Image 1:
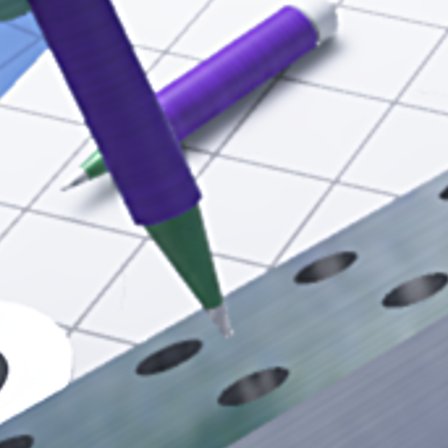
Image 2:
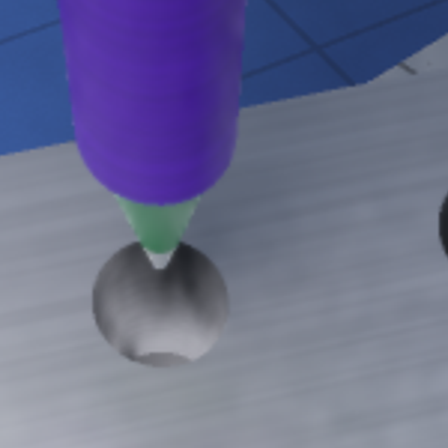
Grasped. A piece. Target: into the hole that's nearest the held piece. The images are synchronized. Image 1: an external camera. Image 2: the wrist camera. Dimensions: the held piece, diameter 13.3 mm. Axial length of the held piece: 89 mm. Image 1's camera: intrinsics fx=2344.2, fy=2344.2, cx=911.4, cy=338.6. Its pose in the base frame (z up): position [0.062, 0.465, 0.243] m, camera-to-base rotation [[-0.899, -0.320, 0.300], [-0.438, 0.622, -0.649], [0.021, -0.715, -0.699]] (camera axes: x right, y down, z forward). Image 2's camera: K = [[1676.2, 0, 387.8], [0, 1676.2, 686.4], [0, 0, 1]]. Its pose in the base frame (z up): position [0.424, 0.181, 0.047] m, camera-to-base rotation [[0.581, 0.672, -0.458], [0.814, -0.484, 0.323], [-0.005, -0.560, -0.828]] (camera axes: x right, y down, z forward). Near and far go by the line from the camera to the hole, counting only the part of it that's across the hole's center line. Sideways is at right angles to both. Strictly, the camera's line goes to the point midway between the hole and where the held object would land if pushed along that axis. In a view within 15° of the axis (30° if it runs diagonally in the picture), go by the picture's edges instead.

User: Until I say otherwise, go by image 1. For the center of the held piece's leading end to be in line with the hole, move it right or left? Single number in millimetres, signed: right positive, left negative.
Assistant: +0.1
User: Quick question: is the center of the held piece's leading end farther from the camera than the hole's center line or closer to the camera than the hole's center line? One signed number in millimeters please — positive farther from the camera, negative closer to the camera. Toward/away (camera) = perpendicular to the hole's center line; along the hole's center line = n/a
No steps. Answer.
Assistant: +0.4
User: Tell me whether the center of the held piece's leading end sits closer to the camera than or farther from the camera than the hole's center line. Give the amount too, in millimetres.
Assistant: farther, 0.4 mm
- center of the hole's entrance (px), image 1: (253, 386)
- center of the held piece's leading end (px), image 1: (228, 336)
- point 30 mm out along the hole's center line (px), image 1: (186, 247)
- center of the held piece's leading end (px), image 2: (160, 263)
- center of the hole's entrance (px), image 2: (160, 302)
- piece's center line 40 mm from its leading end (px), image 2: (153, 43)
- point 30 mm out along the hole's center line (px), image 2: (157, 168)
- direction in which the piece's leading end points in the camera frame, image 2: [-0.12, 0.16, 0.98]
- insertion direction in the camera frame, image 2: [-0.12, 0.16, 0.98]
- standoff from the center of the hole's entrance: 11.0 mm
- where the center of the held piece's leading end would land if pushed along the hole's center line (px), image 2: (161, 306)
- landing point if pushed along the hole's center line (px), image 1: (252, 386)
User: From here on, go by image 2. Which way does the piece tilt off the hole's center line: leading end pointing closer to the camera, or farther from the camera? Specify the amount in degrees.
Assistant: 0 degrees
